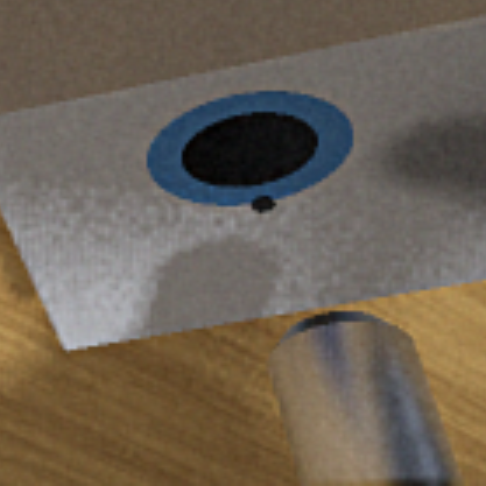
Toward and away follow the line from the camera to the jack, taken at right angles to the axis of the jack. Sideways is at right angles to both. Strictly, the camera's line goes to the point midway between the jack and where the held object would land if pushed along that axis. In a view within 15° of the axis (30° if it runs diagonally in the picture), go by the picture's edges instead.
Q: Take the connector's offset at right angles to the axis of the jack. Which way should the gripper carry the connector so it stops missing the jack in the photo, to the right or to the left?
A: It should carry it to the left.
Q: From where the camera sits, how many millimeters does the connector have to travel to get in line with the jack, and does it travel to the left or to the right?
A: 2 mm, to the left
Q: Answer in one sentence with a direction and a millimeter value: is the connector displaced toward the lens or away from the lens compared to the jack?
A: It is displaced 3 mm toward the lens.
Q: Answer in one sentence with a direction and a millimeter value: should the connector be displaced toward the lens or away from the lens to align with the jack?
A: It should be displaced 3 mm away from the lens.
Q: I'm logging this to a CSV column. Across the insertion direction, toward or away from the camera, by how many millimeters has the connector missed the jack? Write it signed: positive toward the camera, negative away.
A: 3
